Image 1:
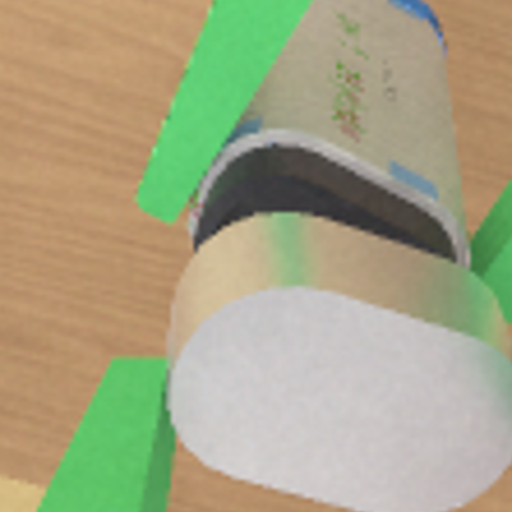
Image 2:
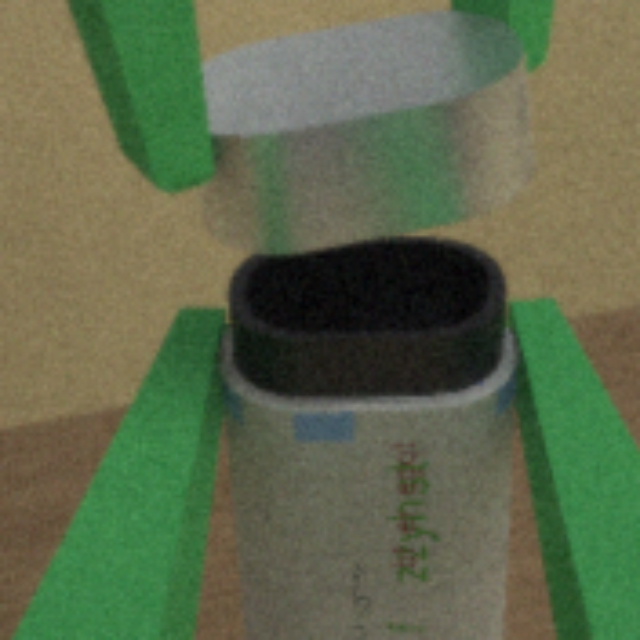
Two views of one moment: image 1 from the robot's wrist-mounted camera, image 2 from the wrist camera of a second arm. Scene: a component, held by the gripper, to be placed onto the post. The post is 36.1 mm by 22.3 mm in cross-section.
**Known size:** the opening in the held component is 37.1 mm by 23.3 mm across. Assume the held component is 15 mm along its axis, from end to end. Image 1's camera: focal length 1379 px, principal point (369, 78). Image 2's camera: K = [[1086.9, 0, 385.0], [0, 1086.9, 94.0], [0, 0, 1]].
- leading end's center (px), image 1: (340, 325)
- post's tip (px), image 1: (327, 278)
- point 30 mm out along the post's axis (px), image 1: (318, 417)
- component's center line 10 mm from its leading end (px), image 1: (348, 379)
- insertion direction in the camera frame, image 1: [0.00, -0.38, 0.93]
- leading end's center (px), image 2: (367, 181)
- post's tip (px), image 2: (367, 284)
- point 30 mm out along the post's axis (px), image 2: (362, 73)
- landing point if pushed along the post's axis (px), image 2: (370, 306)
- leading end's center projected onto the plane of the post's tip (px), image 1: (343, 249)
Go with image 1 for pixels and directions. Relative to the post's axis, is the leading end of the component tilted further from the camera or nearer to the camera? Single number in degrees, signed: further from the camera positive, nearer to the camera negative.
-3
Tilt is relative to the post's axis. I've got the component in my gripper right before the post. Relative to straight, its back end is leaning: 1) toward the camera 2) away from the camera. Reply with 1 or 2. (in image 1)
2
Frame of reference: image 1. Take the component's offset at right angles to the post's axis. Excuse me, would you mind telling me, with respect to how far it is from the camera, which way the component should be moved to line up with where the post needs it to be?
Farther from the camera
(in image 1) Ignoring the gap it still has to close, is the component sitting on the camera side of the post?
Yes
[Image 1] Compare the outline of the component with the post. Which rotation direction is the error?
Counterclockwise
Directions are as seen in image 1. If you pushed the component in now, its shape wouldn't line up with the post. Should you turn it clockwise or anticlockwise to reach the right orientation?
Turn it clockwise.
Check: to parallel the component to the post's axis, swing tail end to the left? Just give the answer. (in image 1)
yes
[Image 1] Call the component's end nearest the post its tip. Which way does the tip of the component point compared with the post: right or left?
Left
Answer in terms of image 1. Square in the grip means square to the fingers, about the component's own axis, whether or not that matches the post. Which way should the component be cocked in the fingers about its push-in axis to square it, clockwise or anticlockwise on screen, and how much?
anticlockwise, 25°
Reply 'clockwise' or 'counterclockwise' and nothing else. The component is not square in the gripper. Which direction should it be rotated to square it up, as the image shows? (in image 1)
counterclockwise
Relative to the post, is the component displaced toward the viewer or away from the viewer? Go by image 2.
Toward the viewer
